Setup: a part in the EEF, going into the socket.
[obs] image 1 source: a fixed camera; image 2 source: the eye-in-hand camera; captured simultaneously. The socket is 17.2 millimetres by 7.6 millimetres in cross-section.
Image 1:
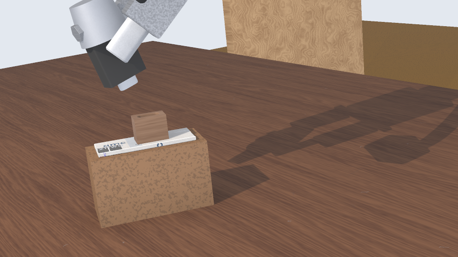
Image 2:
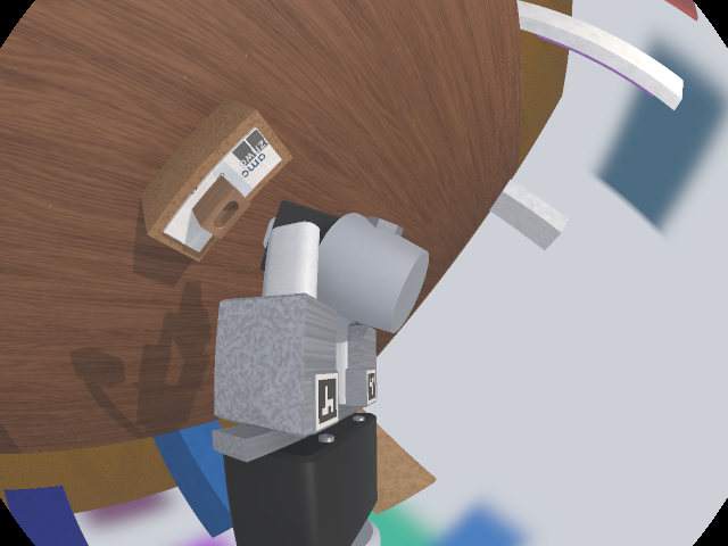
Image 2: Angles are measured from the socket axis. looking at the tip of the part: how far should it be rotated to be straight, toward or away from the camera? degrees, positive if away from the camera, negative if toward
-4°
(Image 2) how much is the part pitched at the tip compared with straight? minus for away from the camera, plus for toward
-4°
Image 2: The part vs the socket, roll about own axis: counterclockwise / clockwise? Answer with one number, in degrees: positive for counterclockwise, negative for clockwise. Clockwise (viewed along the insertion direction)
18
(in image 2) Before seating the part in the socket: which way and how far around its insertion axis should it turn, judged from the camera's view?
clockwise 18°
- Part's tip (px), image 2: [271, 232]
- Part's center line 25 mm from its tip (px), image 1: [116, 58]
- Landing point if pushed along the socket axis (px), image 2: [252, 211]
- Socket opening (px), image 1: [148, 115]
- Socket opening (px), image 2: [226, 215]
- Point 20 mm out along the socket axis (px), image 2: [240, 234]
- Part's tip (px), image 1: [129, 86]
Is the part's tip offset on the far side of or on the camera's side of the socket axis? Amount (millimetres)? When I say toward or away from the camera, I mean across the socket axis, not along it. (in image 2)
9.8 mm to the far side
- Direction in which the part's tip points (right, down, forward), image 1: [0.37, 0.86, 0.35]
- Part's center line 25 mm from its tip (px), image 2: [307, 248]
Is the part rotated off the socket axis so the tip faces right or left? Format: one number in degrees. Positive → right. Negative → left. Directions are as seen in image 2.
-17
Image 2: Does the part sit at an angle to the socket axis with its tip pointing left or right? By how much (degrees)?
17° left
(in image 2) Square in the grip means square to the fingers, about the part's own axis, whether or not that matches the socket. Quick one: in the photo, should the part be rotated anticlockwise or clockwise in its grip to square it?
It should be rotated clockwise in its grip.
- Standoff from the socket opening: 23.1 mm
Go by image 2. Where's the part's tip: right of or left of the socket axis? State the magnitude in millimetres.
12.2 mm right
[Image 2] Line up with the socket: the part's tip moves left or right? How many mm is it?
12.2 mm left
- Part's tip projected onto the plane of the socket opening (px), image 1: [133, 113]
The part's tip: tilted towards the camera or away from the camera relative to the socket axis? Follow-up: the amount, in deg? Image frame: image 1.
3° away
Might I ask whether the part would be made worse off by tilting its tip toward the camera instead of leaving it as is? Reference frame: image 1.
No
